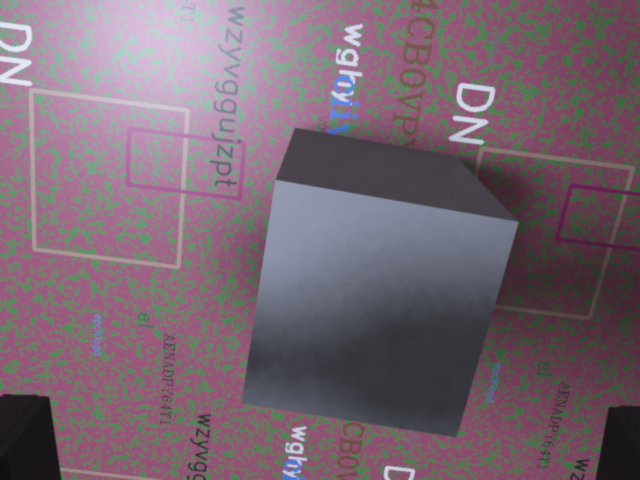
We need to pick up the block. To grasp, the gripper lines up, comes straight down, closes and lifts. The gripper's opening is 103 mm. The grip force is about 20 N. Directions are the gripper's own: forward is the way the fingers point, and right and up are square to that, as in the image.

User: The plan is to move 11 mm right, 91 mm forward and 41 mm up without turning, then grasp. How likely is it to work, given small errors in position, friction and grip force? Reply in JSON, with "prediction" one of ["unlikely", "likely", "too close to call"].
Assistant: {"prediction": "too close to call"}

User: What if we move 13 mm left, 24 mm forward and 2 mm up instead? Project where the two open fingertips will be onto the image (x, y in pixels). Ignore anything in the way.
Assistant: (42, 366) and (500, 374)

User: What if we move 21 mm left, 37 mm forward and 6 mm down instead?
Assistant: (37, 369) and (450, 376)
